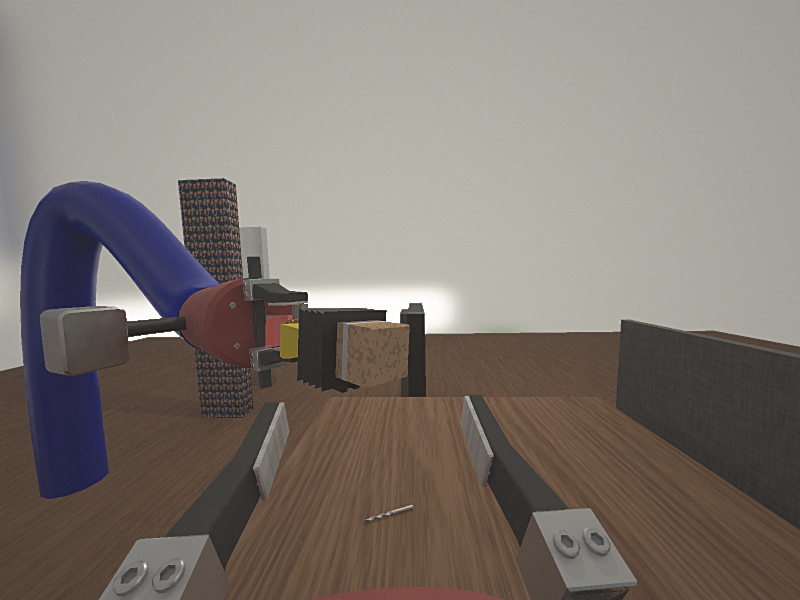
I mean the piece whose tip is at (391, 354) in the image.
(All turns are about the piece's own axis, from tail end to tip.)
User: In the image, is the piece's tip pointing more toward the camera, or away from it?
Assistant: Toward
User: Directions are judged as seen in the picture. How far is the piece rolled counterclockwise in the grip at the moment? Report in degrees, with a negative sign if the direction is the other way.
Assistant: -5
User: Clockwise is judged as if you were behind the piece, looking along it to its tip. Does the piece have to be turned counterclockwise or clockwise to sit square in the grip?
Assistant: Clockwise
